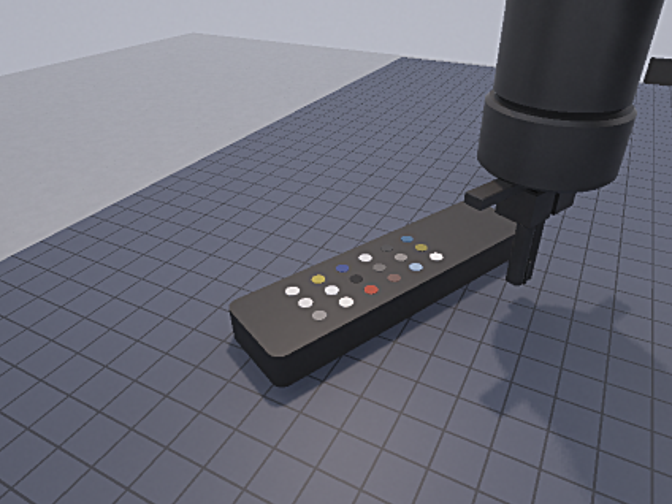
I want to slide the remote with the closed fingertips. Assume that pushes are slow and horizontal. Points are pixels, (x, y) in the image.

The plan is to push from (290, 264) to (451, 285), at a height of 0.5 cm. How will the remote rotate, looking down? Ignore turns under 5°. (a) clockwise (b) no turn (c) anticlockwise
b
